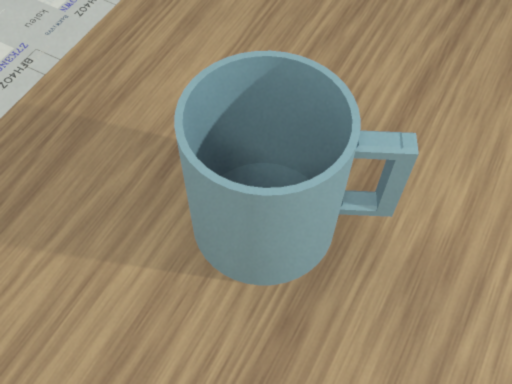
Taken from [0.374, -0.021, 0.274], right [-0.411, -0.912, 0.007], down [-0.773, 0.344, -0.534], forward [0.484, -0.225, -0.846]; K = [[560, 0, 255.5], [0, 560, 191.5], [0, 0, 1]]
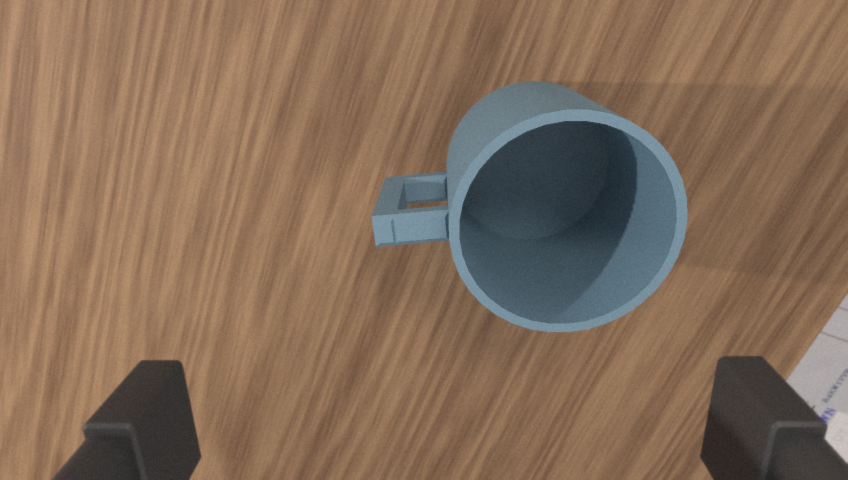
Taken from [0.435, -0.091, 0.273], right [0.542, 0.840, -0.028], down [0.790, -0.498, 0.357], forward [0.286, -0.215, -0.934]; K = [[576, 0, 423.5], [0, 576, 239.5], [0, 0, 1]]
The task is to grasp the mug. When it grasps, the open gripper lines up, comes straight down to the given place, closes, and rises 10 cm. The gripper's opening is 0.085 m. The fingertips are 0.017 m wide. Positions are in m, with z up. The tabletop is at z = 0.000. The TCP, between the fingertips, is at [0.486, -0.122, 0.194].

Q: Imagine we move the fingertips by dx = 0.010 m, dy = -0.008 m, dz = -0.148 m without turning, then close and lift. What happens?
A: It's held firmly, and lifts cleanly.
